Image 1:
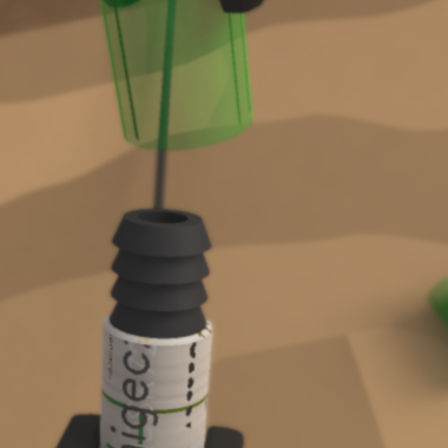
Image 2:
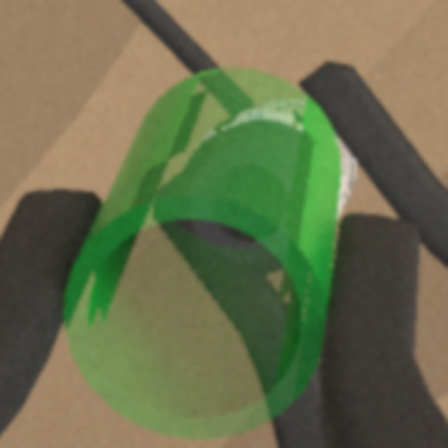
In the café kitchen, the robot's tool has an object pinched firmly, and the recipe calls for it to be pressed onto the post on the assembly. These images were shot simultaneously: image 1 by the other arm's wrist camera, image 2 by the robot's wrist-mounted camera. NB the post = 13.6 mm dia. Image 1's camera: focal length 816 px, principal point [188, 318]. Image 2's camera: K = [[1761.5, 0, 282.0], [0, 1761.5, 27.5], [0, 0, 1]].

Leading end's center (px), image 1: [187, 127]
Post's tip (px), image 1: [163, 217]
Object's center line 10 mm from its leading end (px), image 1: [177, 50]
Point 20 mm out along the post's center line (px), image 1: [170, 61]
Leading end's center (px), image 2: [236, 167]
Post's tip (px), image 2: [249, 203]
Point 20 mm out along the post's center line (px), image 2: [225, 225]
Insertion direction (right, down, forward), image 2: [0.07, 0.02, 1.00]
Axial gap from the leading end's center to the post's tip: 11.6 mm
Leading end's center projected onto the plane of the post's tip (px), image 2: [249, 159]
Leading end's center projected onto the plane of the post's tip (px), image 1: [182, 213]

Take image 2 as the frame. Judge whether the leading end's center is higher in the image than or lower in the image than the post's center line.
Higher

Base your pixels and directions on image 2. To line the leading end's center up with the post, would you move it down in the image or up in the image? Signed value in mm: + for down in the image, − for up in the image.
3.9

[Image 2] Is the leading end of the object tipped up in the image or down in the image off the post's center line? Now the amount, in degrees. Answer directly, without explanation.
Up, 16 deg

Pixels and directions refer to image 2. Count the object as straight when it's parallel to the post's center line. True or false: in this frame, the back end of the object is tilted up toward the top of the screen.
False

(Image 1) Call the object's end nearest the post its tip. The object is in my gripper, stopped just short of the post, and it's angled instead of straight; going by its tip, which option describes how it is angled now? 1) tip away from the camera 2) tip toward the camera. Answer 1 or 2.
1
